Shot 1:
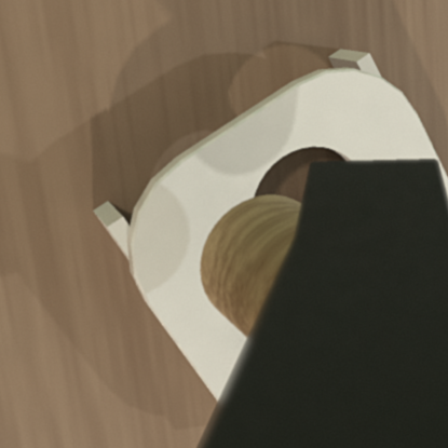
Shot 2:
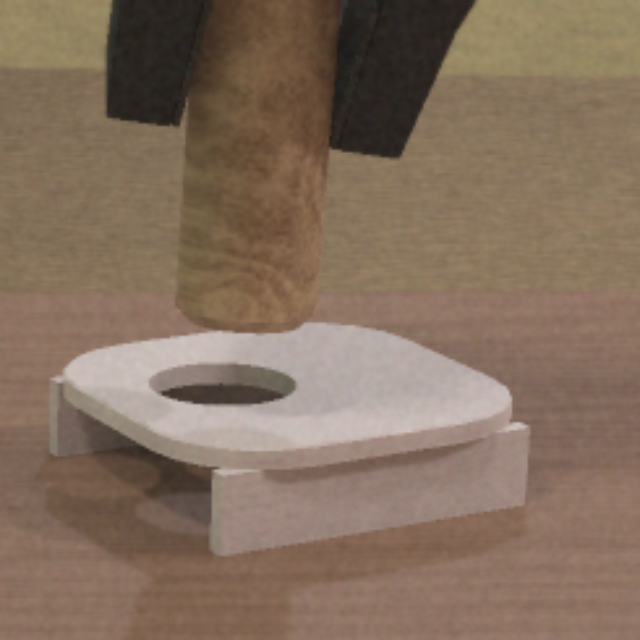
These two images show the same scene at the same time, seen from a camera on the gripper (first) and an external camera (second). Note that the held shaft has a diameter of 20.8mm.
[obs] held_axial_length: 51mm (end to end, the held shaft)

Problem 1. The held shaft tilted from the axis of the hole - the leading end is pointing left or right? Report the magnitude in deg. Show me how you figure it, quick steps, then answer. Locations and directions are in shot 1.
Leading end at [259, 256]
10 mm back along its center line: [286, 276]
If it were straight, that would be at [282, 274]
The difference has a component of 3.9 px right
At about 6.41 px/mm, that's 3.9 / 6.41 = 0.6 mm
Its tail end leans asin(0.6 / 10) = 3° that way, so its leading end points left
Answer: 3° left
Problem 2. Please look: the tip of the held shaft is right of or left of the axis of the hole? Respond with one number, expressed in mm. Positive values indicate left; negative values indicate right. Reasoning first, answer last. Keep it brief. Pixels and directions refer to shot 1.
Leading end at [259, 256], hole at [312, 209]
Gap along the axis ≈ 14.1 mm
Pushed straight in, it lands at [230, 234]
Its miss has a component of 83.2 px left
Scale that way ≈ 5.43 px/mm
Offset = 83.2 / 5.43 = 15.3 mm
Answer: 15.3
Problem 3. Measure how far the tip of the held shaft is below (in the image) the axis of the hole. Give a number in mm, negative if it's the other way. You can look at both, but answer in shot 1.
2.5
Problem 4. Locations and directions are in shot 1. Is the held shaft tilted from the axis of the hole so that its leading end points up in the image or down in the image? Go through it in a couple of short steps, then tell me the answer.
Leading end at [259, 256]
10 mm back along its center line: [286, 276]
If it were straight, that would be at [282, 274]
The difference has a component of 2.7 px down in the image
At about 6.44 px/mm, that's 2.7 / 6.44 = 0.4 mm
Its tail end leans asin(0.4 / 10) = 2° that way, so its leading end points up in the image
Answer: up
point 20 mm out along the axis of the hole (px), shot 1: [362, 237]
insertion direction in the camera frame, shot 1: [-0.47, -0.22, 0.85]
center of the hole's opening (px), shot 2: [222, 384]
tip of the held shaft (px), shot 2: [244, 321]
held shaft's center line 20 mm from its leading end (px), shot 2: [254, 185]
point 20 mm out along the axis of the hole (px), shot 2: [226, 255]
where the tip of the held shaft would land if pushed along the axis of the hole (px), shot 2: [241, 413]
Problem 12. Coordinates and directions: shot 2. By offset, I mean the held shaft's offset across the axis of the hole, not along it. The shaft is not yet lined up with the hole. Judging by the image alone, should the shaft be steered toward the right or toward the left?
Toward the left
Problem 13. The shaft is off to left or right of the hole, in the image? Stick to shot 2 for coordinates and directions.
Right
